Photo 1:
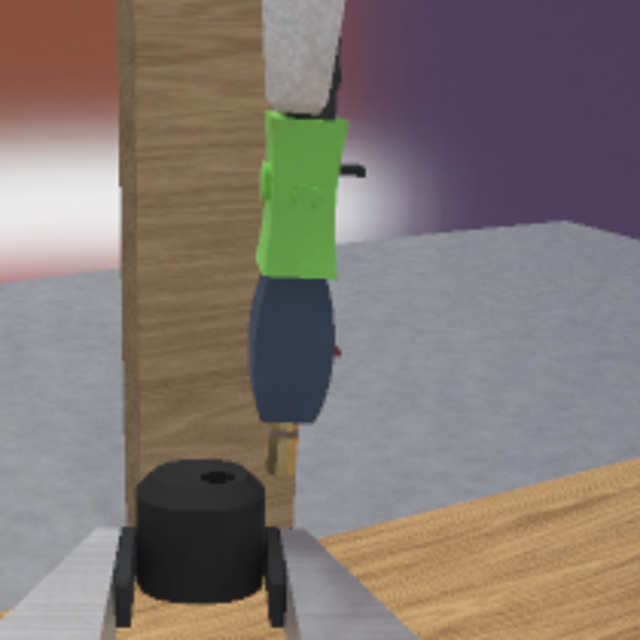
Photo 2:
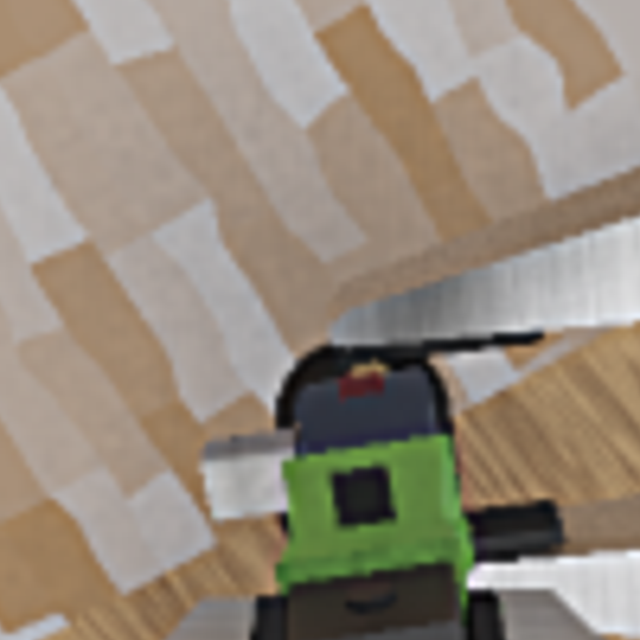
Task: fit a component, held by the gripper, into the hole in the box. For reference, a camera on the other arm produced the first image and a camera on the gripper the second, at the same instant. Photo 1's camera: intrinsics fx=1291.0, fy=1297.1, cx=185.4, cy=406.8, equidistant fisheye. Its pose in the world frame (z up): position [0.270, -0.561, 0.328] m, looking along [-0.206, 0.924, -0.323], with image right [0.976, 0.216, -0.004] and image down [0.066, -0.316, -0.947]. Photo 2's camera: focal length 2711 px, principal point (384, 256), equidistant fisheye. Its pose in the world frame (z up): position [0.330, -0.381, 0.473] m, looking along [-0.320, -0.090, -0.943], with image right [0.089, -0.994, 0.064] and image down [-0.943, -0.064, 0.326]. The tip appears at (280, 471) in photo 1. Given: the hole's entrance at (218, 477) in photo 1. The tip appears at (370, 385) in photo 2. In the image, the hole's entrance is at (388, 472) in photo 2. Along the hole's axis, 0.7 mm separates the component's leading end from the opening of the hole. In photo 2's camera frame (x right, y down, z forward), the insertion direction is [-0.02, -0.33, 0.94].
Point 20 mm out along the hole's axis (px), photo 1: (218, 332)
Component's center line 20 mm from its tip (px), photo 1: (291, 326)
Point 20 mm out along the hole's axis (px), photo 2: (394, 576)
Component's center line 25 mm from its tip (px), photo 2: (374, 493)
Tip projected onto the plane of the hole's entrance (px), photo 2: (370, 382)
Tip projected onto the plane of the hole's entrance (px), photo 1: (280, 476)
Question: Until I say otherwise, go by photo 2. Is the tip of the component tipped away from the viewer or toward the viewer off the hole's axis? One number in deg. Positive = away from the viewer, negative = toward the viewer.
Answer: 3
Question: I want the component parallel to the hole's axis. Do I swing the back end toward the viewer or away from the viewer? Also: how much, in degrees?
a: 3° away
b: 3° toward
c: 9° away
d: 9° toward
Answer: a
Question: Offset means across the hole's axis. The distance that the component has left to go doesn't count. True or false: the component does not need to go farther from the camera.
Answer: False
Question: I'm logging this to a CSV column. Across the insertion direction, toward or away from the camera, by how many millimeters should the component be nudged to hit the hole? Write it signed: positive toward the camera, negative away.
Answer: -8.3
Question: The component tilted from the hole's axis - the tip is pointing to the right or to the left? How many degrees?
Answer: 0°
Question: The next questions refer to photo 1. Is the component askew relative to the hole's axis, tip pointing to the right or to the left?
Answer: Left
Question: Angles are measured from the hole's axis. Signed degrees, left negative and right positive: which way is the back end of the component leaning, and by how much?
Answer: +3°
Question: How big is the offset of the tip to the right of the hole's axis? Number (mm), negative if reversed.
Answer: 8.4
